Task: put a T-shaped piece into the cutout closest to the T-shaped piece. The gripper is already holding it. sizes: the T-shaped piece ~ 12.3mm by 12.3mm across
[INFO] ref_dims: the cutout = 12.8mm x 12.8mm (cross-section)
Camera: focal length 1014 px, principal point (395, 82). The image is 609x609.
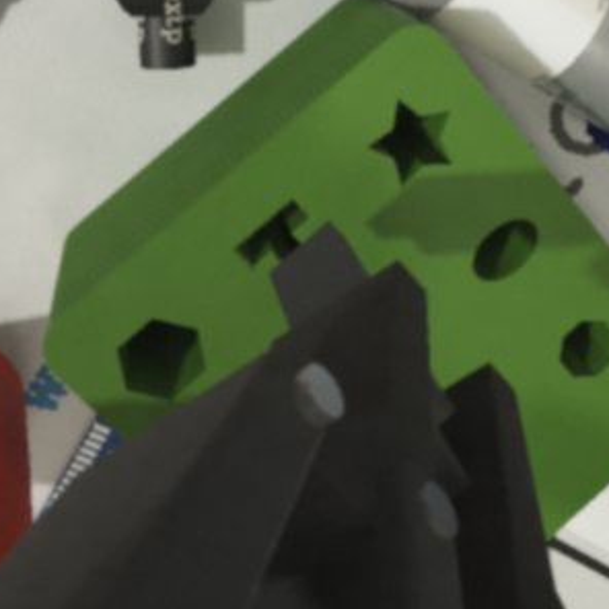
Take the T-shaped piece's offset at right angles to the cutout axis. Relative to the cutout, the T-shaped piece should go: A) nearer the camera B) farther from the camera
B

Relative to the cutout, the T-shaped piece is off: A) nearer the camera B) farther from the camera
A

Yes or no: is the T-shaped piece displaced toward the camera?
Yes

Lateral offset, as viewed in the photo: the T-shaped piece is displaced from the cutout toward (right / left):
Right
